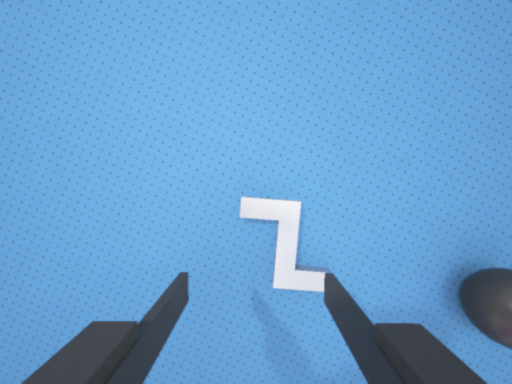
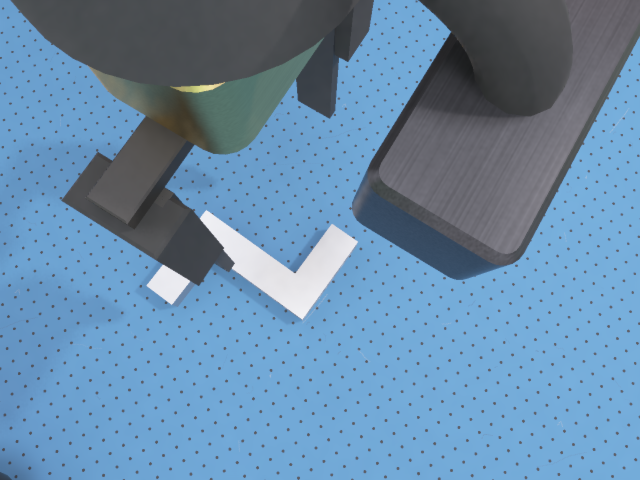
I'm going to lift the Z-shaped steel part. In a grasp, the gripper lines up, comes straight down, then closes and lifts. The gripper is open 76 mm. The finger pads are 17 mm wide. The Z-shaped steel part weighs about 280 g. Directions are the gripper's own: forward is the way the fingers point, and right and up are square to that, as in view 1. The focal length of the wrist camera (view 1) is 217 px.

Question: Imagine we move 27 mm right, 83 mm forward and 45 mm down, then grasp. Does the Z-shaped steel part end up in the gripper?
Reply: No

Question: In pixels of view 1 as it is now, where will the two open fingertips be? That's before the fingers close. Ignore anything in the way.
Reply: (244, 288) and (324, 289)

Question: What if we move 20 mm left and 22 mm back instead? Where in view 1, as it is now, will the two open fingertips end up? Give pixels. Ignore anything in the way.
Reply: (129, 310) and (294, 311)

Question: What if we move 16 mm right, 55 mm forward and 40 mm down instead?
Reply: (229, 300) and (321, 301)

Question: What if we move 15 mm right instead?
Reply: (215, 287) and (350, 288)
